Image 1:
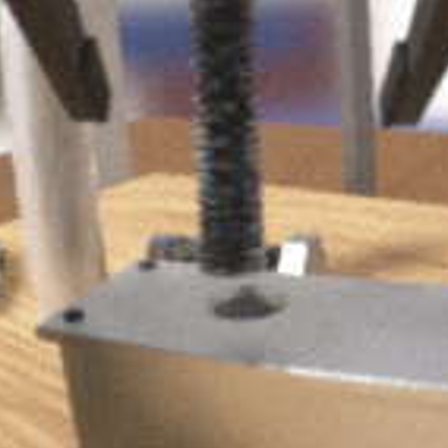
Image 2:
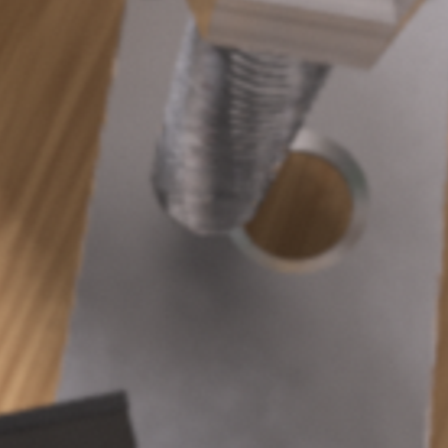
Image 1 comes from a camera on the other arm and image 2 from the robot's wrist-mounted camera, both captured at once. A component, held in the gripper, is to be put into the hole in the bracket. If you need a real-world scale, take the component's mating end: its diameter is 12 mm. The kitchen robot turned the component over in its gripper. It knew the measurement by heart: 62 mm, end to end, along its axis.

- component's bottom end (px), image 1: [232, 269]
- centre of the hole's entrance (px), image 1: [246, 301]
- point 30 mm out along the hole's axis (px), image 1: [234, 146]
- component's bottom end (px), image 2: [208, 179]
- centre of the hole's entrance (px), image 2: [295, 200]
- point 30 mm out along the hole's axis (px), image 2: [313, 98]
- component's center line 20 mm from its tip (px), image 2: [235, 108]
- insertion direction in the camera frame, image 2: [-0.06, 0.40, 0.91]
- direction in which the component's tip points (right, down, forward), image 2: [-0.18, 0.40, 0.90]
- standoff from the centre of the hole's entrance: 1.03 cm
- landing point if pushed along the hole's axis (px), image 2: [209, 209]
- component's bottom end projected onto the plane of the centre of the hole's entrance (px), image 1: [237, 323]
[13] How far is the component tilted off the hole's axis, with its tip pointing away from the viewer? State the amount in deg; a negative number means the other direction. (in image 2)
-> -1
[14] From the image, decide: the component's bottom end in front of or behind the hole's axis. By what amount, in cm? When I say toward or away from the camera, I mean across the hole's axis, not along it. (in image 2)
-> 0.18 cm in front
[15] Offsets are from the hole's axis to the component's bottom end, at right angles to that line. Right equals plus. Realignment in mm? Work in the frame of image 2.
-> 9.2 mm
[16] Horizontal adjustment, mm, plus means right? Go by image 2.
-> 9.2 mm
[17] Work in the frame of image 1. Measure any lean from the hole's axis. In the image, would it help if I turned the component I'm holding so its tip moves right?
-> Yes
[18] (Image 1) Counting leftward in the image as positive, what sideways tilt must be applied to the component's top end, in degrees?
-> 2°
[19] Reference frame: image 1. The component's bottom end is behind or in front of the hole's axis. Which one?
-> in front
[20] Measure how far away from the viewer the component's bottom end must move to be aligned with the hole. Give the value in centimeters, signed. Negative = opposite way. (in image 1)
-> 0.92
